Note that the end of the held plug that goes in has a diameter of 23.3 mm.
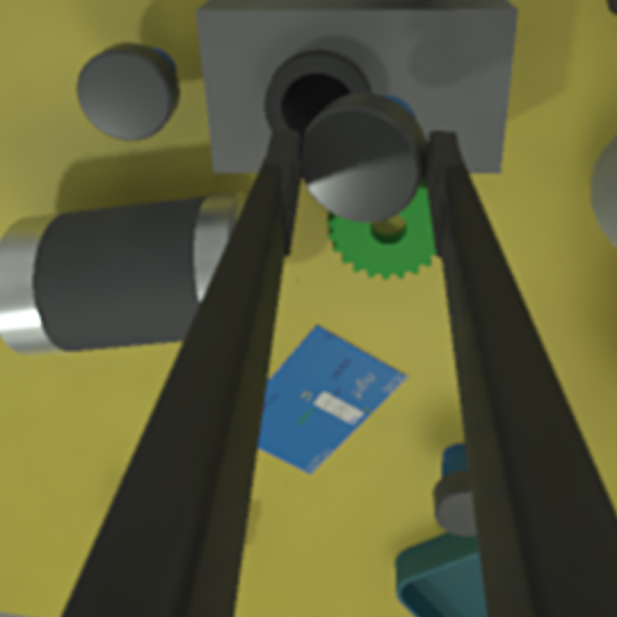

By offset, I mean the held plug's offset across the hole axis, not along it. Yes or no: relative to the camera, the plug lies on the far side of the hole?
No
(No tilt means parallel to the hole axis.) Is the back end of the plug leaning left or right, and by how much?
Left, 15°
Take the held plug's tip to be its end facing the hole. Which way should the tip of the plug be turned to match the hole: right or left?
Left
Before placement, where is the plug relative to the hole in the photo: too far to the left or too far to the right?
It's too far to the right.
